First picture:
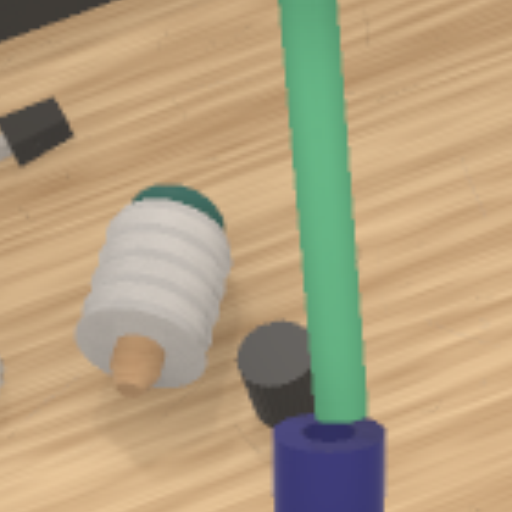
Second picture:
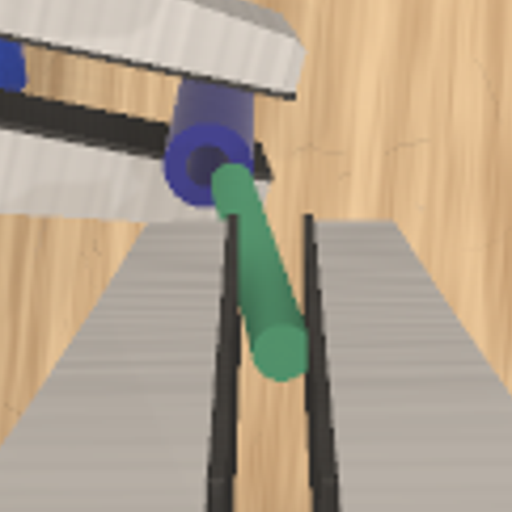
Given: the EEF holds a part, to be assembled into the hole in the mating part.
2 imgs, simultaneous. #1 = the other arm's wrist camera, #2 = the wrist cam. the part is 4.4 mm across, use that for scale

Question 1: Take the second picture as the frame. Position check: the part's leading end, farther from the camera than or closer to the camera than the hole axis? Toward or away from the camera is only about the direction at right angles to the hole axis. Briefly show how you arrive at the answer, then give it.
The second picture: tip at (231, 183), hole at (208, 166)
The first picture: tip at (342, 415), hole at (329, 431)
Let g be the gap along the axis, d the offset away from the second picture's camera, and s the offset to the right in the second picture
s ≈ 2.5 mm
In the second picture it looks 1.5 mm out along the axis: 0.31 g + 0.95 d - 0.03 s = 1.5
In the first picture it looks 1.3 mm out along the axis: 0.94 g + 0.06 d + 0.34 s = 1.3
Solving: g = 0.4 mm, d = 1.5 mm
=> farther

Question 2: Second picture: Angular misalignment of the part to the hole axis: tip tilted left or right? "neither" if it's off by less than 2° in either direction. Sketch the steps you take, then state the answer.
Tip at (231, 183)
30 mm back along its center line: (259, 276)
If it were straight, that would be at (225, 298)
The difference has a component of 32.4 px right
At about 12.18 px/mm, that's 32.4 / 12.18 = 2.7 mm
Its rear end leans asin(2.7 / 30) = 5° that way, so its tip points left
=> left

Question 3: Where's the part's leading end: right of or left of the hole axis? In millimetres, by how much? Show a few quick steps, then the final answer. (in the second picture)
Tip at (231, 183), hole at (208, 166)
Gap along the axis ≈ 0.4 mm
Pushed straight in, it lands at (232, 182)
Its miss has a component of 25.0 px right
Scale that way ≈ 9.89 px/mm
Offset = 25.0 / 9.89 = 2.5 mm
=> right, 2.5 mm

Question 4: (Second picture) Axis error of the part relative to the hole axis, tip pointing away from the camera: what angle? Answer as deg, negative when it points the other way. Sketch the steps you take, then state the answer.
If it were straight, the part would be seen about 18° from end-on
It's seen about 15° from end-on
Its rear end leans 18 - 15 = 3° closer to the camera, so its tip points farther from the camera
=> 3

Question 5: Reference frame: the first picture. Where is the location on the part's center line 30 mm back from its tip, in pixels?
(310, 28)

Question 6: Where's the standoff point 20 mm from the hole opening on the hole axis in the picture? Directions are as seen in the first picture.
(329, 179)

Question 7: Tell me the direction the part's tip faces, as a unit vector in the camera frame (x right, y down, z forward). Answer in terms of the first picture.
[0.08, 0.94, 0.33]

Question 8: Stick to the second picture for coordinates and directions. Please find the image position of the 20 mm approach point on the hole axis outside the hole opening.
(200, 234)

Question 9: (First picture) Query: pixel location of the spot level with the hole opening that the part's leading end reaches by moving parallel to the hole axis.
(342, 420)

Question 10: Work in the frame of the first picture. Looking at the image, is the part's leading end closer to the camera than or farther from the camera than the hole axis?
farther
